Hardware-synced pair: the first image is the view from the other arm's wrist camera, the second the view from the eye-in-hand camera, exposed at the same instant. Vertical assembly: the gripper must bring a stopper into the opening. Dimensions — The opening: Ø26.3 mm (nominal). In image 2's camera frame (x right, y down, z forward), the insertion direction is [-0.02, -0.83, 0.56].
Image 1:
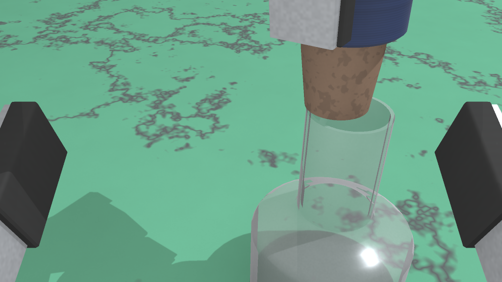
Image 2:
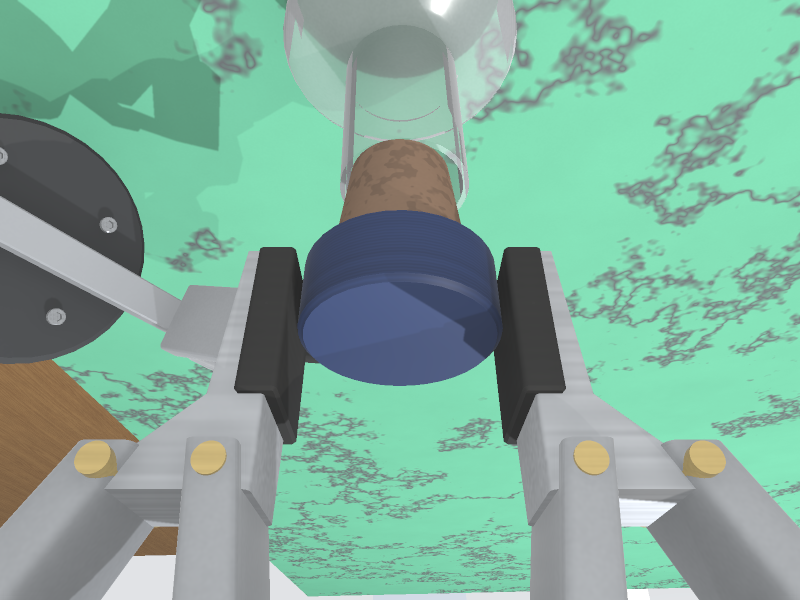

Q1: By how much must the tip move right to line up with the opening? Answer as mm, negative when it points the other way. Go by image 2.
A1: 1
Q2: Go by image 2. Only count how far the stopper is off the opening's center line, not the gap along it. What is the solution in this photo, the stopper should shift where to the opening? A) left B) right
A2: B
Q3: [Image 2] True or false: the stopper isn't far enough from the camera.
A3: True
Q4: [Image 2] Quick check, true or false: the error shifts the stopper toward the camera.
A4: True
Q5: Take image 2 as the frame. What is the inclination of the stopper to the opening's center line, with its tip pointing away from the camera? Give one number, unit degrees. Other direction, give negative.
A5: 2
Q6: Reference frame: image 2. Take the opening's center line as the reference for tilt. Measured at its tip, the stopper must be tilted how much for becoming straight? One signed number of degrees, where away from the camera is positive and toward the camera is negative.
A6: -2°
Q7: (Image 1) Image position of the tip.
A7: (336,104)
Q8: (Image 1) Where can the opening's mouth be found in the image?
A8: (350,110)
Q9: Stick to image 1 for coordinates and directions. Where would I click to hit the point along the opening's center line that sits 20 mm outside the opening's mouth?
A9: (359,53)
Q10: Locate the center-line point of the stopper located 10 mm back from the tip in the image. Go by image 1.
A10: (339,76)
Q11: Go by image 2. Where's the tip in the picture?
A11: (400,178)
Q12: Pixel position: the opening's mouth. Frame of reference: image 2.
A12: (404,189)
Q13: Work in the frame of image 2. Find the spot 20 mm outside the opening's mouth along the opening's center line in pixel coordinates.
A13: (406,259)
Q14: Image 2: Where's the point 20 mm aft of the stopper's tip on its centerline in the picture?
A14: (400,248)
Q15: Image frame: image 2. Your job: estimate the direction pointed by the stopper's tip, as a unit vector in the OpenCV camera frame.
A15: [0.00, -0.81, 0.59]
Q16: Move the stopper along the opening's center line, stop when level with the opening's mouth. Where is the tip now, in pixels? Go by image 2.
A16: (399,174)
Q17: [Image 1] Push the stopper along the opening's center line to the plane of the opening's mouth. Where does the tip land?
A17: (335,108)
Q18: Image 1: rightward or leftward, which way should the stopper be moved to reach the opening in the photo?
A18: rightward
